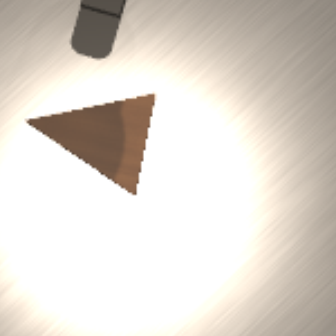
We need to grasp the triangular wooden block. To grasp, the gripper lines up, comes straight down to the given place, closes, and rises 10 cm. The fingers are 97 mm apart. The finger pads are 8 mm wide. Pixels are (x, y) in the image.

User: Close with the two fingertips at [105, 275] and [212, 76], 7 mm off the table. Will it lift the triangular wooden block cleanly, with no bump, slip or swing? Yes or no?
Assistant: No
